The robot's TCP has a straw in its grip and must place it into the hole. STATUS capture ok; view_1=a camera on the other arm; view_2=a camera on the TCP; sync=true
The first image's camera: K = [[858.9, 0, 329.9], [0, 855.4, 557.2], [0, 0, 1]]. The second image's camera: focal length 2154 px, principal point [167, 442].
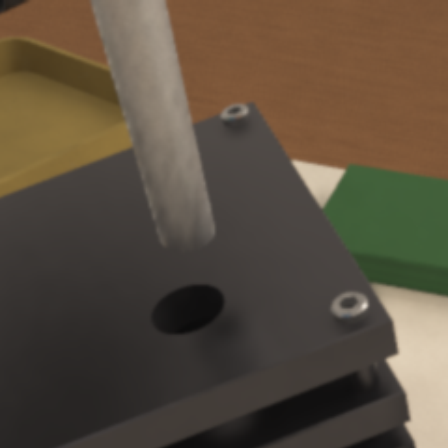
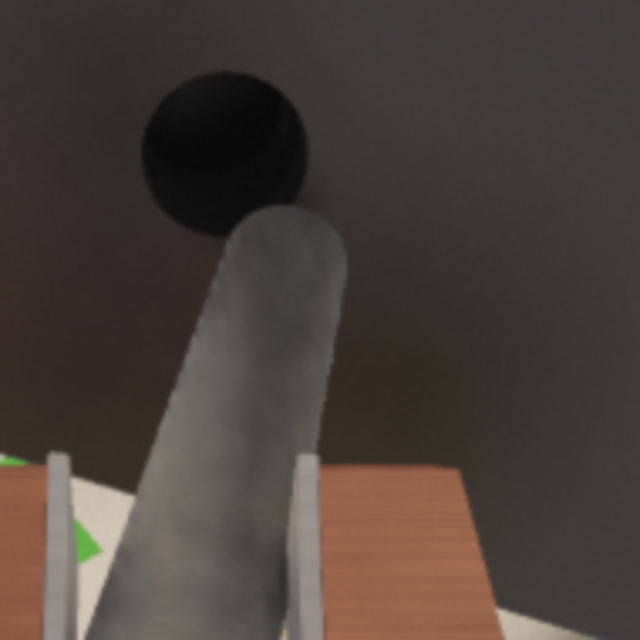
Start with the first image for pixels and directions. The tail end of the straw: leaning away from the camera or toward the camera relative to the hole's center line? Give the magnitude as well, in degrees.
Toward, 8°
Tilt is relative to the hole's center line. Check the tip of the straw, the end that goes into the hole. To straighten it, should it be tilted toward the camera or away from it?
Toward the camera
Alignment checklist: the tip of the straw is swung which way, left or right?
left
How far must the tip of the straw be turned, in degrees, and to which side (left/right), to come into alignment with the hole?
5 degrees, right
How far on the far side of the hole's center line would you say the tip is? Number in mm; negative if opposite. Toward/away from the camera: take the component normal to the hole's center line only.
+6.1
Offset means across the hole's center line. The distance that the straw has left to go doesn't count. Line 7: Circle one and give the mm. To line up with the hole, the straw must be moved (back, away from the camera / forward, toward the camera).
Forward, toward the camera, 6.1 mm
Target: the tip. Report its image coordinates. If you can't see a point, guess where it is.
[187, 232]
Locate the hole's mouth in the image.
[187, 308]
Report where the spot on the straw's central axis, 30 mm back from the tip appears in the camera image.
[143, 62]
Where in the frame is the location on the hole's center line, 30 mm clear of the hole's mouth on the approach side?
[121, 150]
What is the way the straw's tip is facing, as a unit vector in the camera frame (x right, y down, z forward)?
[0.06, 0.49, 0.87]
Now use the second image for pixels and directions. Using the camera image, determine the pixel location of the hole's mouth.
[225, 155]
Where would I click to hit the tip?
[285, 265]
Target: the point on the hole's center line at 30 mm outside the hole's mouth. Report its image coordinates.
[253, 247]
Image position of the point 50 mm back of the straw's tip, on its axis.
[215, 525]
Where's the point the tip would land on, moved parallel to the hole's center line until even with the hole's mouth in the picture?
[273, 233]
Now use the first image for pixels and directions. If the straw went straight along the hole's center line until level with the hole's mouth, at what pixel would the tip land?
[205, 280]
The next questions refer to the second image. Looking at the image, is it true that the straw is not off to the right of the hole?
No
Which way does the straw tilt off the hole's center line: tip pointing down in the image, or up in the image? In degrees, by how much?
Up, 2°
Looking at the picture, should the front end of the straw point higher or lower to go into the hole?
lower
